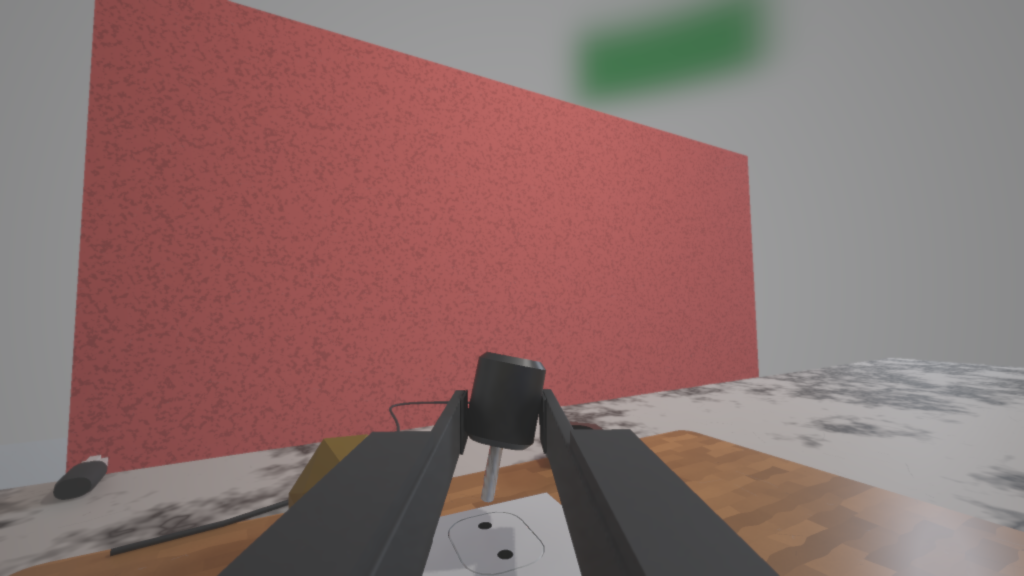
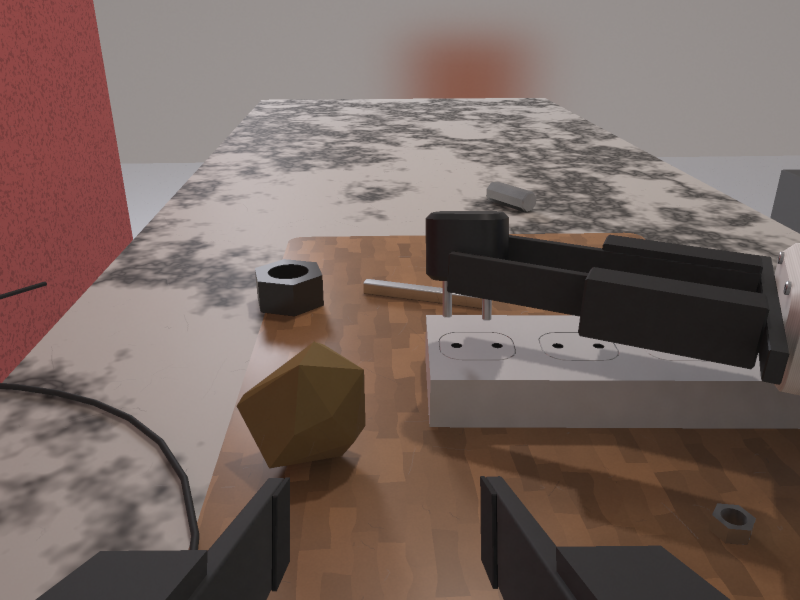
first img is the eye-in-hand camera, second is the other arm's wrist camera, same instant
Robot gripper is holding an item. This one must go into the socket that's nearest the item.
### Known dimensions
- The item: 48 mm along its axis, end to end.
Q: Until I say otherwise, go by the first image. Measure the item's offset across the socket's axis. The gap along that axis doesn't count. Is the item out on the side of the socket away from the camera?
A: Yes
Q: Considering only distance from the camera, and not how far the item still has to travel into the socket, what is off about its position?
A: It is too far from the camera
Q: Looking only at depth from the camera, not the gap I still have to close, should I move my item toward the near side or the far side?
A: Toward the near side.
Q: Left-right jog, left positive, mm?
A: -2.2 mm
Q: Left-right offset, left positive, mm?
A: 2.2 mm
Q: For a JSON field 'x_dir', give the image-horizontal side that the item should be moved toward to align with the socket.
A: right
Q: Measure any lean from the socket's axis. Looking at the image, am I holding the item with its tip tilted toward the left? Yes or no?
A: Yes
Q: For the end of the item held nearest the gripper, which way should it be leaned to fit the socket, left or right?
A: left
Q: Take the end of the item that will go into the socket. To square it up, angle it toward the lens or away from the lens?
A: Away from the lens
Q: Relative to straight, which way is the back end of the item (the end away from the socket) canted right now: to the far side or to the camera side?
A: Far side
